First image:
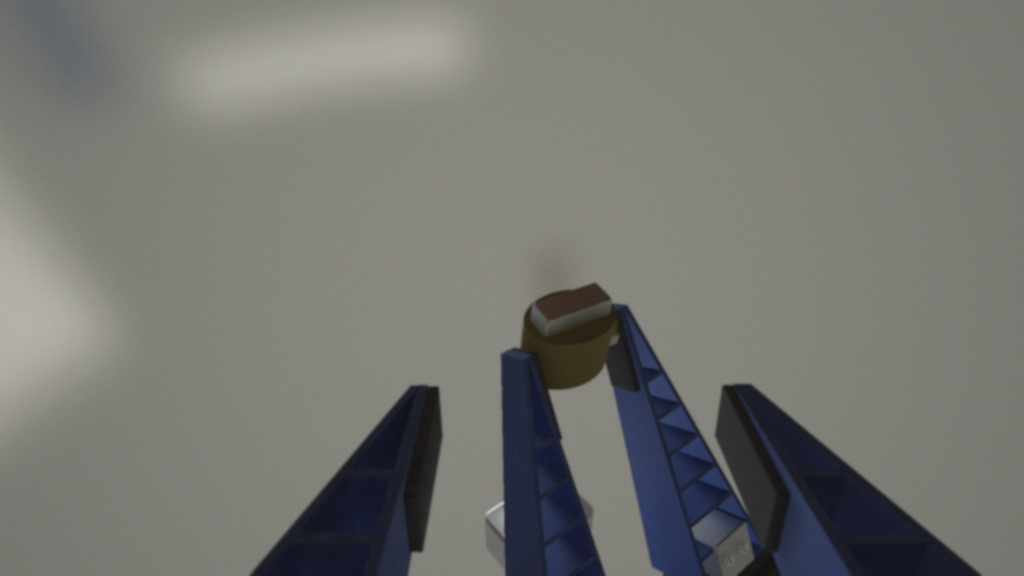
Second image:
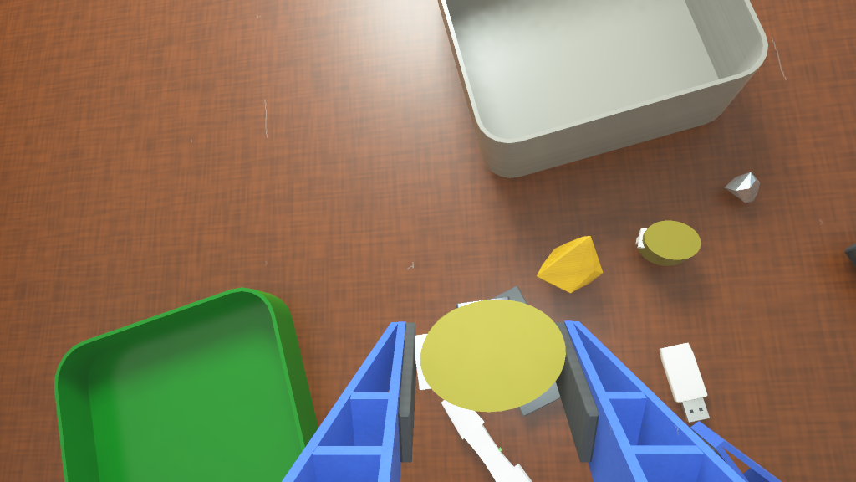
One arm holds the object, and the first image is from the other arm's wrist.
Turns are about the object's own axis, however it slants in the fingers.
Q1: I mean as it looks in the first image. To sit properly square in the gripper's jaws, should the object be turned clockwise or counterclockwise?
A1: Counterclockwise

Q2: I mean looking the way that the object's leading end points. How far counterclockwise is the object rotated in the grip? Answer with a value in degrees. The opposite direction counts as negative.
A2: 8
